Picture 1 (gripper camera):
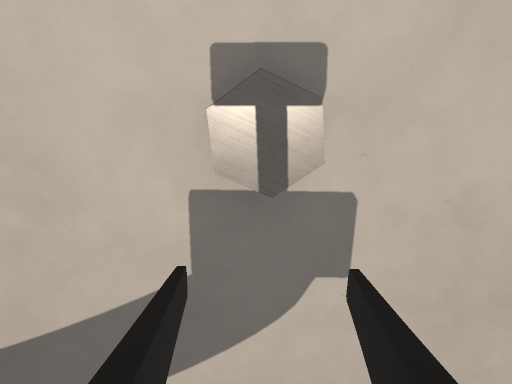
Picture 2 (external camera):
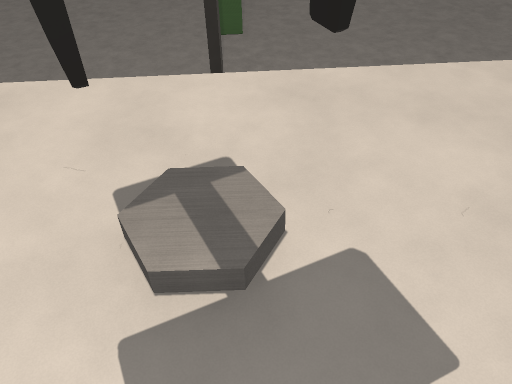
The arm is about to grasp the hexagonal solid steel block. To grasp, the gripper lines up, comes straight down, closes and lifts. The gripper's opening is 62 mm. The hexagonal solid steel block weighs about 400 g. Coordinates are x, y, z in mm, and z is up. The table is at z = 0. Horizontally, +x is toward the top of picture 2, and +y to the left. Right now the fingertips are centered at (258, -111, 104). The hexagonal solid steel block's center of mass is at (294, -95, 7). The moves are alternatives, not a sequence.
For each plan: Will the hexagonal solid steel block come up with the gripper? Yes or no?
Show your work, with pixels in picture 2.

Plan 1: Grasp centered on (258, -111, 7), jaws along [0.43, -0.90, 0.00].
Open fingertips: (158, 318) and (304, 260)
Their height above the table: 7 mm
Way in: clear.
The fingers overlap it by 7 mm from their tips.
They meet a corner or a slope.
That's too steep for friction to hold.
Answer: No

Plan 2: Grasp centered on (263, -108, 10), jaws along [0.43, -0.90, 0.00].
Open fingertips: (152, 301) and (296, 246)
Their height above the table: 10 mm
Way in: clear.
The fingers overlap it by 4 mm from their tips.
They meet a corner or a slope.
That's too steep for friction to hold.
Answer: No
